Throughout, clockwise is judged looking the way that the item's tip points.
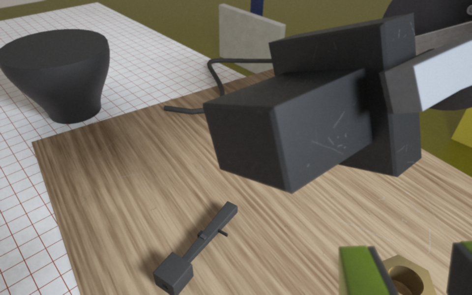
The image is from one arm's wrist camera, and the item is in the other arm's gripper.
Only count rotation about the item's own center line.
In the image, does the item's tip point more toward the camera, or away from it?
Toward

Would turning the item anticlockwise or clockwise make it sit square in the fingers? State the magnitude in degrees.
Clockwise, 8 degrees
